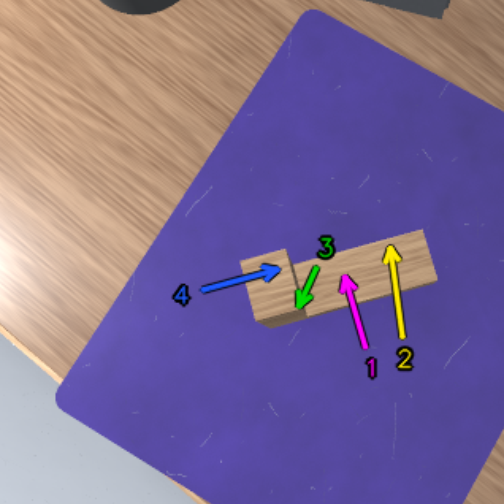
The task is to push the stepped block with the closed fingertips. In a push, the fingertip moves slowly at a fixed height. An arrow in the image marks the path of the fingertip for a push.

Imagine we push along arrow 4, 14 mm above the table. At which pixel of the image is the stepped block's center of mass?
[317, 283]

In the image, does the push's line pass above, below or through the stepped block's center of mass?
Above it

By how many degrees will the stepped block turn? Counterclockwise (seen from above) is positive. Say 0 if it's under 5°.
-15
